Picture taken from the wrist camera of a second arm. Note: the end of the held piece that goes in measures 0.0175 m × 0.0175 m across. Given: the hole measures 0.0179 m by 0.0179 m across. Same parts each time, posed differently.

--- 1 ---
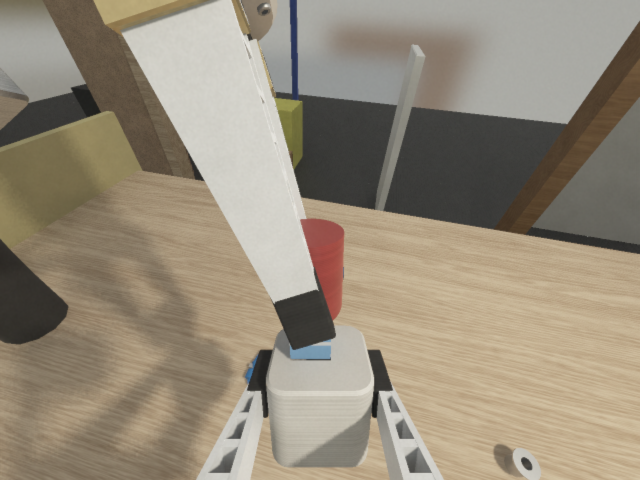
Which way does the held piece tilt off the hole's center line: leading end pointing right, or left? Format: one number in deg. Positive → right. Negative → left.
0

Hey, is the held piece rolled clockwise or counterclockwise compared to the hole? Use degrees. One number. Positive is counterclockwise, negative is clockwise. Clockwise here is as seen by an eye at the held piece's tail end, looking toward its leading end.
0

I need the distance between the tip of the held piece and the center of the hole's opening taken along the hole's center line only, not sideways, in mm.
0 mm

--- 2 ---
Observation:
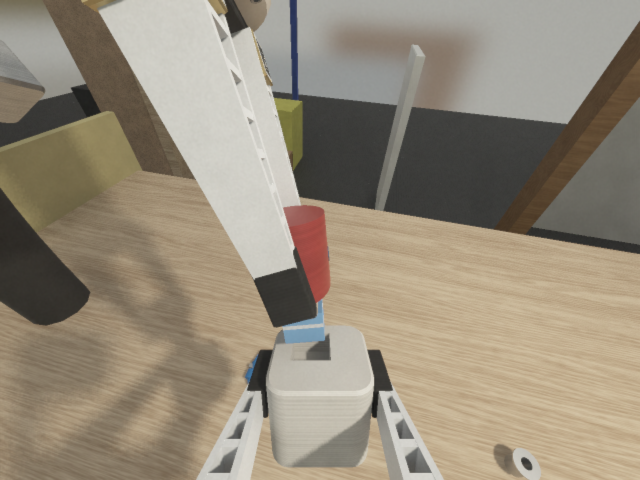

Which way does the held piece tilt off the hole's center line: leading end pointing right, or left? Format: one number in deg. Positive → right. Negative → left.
5

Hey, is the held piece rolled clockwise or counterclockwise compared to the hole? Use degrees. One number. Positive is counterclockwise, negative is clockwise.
1

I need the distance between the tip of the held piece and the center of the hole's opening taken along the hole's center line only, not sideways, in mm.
6 mm
